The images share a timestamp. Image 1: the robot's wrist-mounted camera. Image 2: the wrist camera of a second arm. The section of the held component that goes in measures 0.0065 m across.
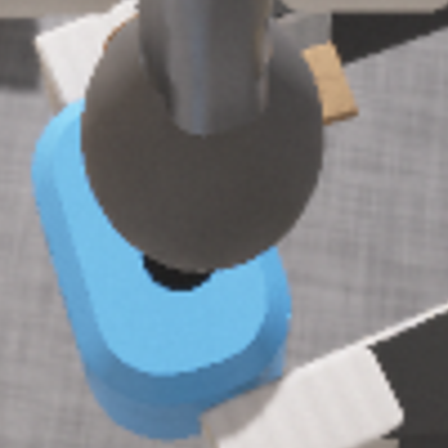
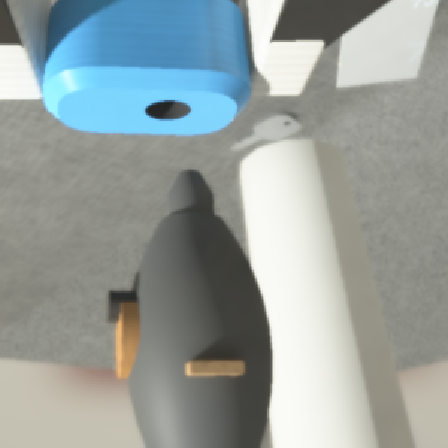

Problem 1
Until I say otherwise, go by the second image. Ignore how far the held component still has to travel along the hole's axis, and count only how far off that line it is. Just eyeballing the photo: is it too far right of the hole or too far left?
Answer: It's too far right.

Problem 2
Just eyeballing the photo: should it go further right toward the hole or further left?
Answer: It should go further left.

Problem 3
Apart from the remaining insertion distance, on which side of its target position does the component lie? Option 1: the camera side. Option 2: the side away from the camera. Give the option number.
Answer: 1

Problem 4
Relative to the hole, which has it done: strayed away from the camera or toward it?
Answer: toward

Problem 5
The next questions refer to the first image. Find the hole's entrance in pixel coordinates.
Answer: (180, 254)

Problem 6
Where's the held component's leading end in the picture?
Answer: (204, 236)

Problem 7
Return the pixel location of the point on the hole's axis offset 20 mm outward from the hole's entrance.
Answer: (176, 177)

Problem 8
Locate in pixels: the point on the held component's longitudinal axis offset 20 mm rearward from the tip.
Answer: (202, 151)

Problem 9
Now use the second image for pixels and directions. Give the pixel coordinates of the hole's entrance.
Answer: (167, 110)

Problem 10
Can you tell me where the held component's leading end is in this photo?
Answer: (189, 173)

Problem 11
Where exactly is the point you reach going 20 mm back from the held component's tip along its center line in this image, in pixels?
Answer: (196, 321)

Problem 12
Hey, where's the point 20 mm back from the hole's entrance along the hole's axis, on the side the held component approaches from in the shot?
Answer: (172, 240)

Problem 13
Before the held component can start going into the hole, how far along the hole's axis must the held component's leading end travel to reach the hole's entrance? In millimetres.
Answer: 11 mm

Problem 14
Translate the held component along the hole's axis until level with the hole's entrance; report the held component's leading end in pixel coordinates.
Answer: (185, 106)

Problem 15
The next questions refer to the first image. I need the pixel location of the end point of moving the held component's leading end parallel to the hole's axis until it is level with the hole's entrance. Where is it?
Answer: (204, 275)
